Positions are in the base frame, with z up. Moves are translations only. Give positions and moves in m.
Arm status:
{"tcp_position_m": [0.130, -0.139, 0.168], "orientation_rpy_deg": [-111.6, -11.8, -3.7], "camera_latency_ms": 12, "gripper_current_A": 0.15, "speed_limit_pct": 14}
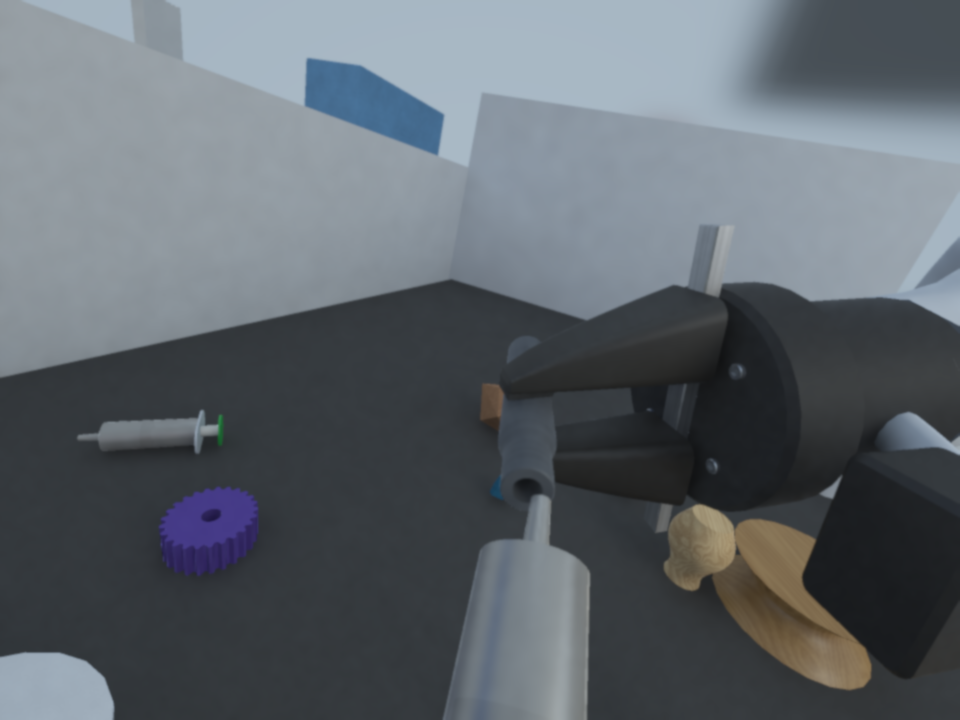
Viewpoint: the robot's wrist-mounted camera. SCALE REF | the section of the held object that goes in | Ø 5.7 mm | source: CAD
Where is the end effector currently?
[0.130, -0.139, 0.168]
